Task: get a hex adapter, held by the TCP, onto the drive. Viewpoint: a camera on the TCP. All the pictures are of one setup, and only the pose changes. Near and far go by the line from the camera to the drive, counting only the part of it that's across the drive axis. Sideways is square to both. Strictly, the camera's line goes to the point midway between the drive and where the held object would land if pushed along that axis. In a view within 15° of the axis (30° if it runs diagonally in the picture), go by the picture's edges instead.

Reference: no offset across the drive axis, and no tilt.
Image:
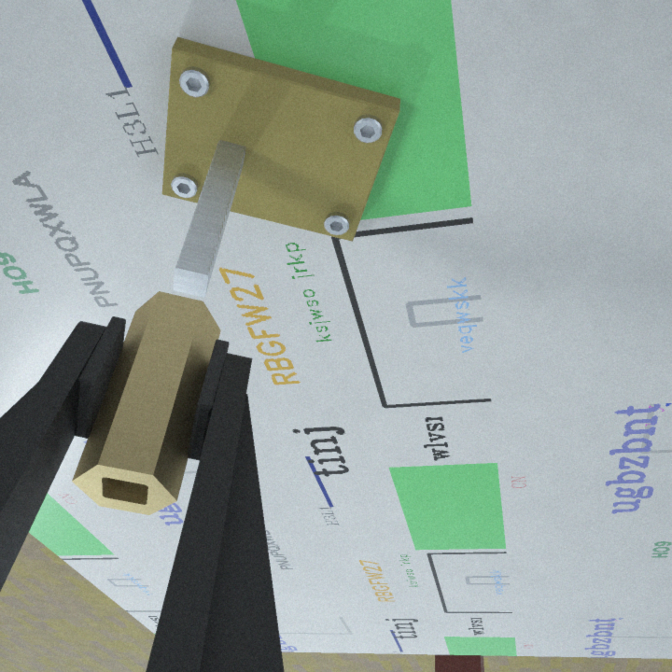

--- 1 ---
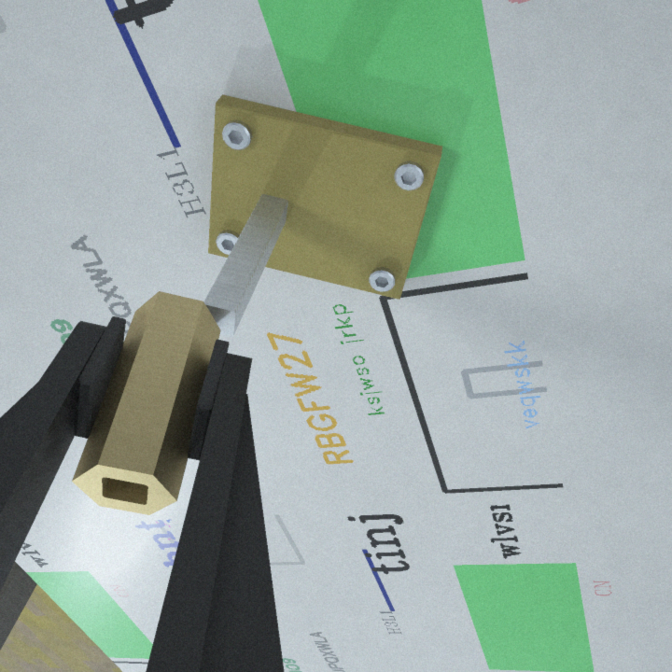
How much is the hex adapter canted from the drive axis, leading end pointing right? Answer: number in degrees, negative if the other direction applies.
-9
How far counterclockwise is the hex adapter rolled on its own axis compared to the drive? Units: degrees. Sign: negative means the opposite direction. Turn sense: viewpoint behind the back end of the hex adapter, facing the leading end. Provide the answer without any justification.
-6
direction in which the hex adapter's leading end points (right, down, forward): [0.08, -0.75, 0.65]

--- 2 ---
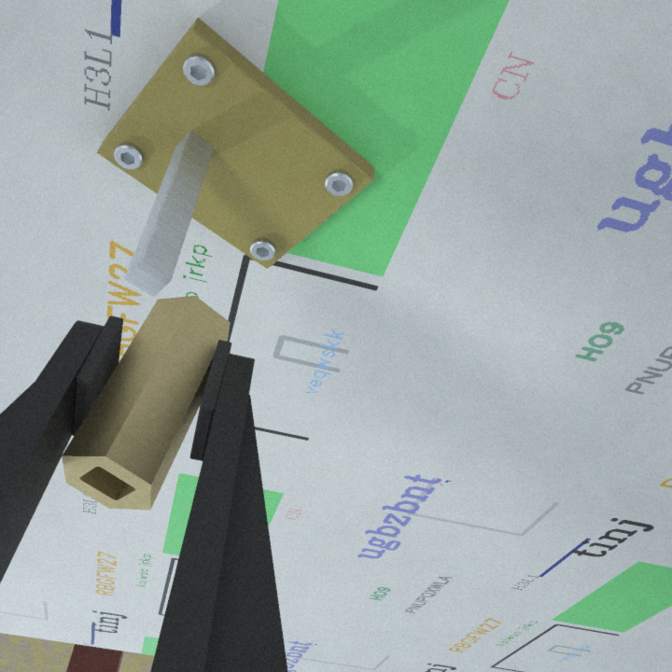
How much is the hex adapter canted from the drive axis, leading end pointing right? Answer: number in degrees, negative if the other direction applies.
10
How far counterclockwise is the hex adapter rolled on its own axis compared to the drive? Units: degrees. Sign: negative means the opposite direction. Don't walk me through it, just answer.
1
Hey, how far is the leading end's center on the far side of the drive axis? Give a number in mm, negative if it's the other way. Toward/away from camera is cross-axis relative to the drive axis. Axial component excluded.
3.9
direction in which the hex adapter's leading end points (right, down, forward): [0.22, -0.69, 0.68]

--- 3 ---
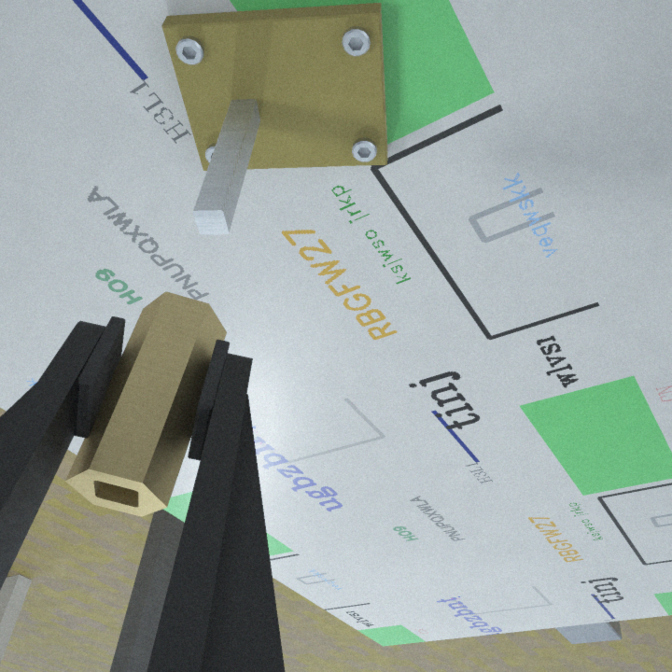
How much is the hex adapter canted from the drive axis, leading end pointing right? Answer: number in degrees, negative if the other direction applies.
4
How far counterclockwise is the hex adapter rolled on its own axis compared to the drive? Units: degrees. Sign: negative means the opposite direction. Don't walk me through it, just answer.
-20
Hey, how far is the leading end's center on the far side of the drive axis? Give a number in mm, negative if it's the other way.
1.1
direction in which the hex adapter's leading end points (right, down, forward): [0.17, -0.78, 0.61]

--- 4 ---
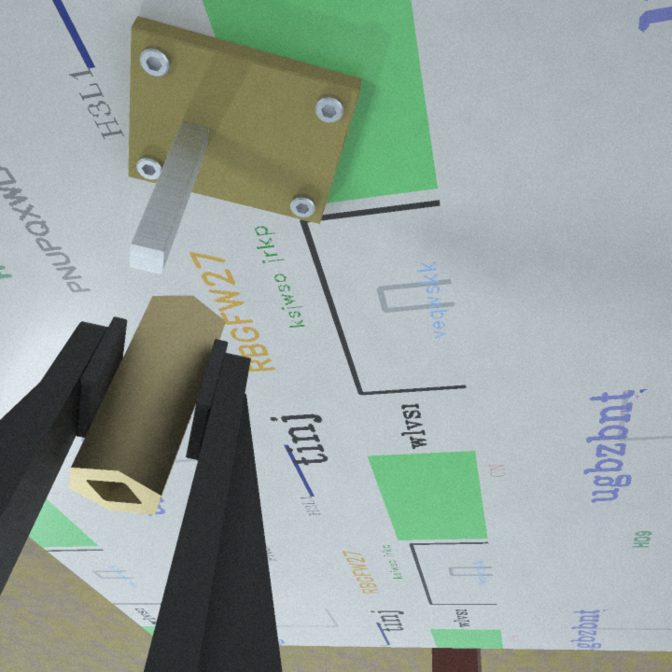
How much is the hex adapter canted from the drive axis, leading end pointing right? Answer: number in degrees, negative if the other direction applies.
5
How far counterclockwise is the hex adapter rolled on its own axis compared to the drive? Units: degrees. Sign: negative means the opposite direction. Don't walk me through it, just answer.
25
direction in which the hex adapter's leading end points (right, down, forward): [0.18, -0.76, 0.63]

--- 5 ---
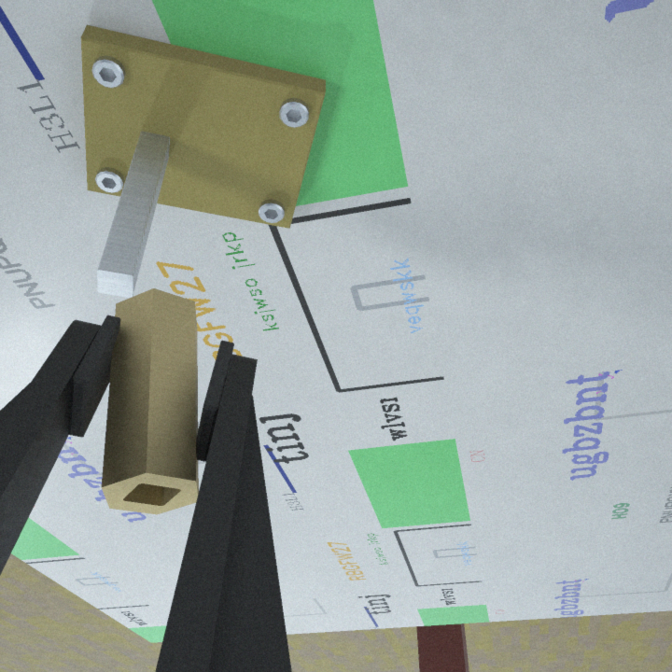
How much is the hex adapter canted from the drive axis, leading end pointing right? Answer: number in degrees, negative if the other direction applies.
-8
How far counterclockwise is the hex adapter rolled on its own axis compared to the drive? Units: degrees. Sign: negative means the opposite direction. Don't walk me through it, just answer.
-22
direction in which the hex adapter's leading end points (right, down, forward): [-0.12, -0.81, 0.58]

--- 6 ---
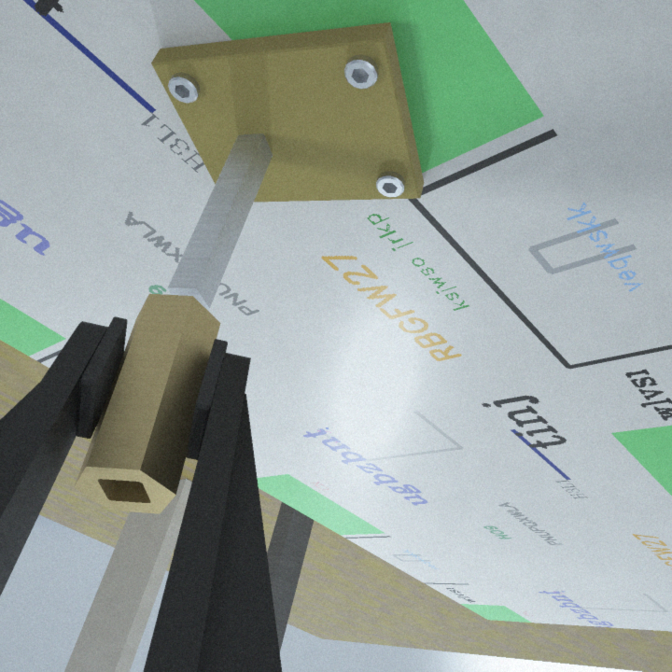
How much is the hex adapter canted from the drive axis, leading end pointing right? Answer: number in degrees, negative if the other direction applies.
-5
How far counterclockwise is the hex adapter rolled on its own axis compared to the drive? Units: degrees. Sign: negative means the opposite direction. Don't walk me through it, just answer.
-13
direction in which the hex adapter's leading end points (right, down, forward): [0.08, -0.75, 0.65]
